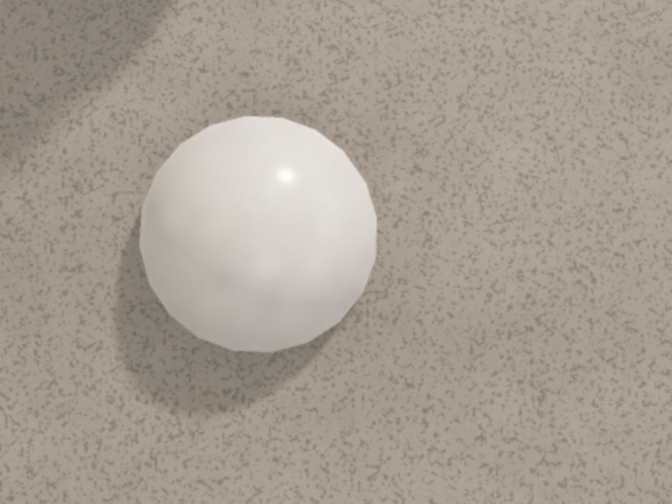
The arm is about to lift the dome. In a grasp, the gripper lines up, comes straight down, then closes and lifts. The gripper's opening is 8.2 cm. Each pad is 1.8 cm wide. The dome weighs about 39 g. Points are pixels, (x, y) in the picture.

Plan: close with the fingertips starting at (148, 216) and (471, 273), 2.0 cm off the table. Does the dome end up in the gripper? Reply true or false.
false
